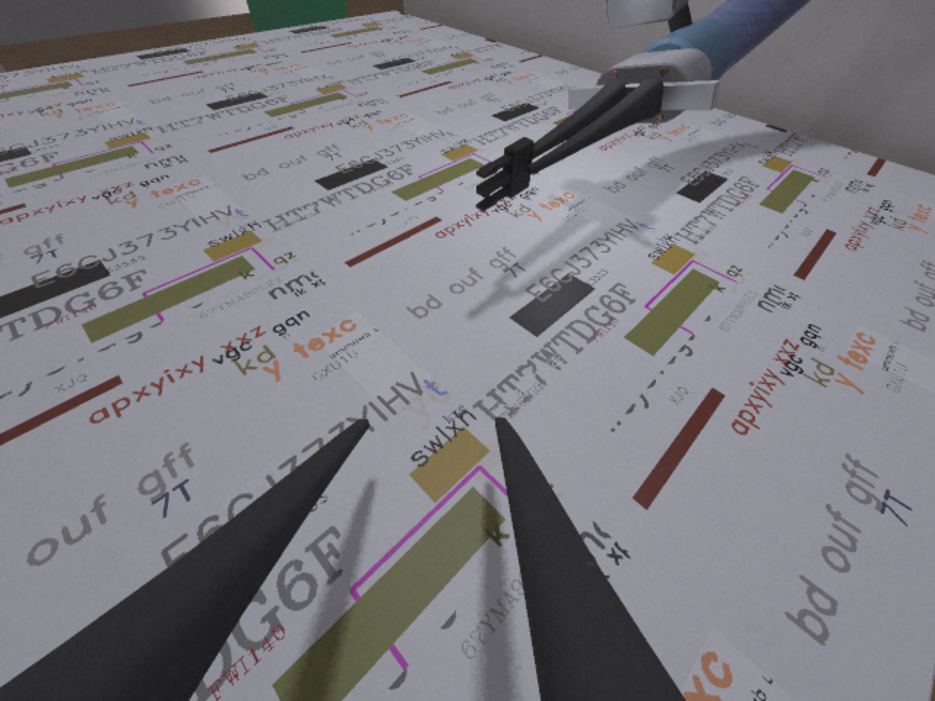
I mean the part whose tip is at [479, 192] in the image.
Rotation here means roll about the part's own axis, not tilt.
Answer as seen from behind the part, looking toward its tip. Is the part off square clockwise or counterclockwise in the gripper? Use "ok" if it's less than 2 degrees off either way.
Counterclockwise
